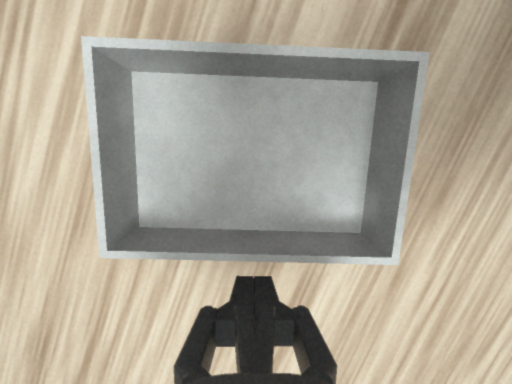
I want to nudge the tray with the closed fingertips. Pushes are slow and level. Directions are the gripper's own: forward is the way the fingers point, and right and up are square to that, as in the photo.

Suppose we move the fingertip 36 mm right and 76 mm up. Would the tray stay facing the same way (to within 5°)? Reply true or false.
false
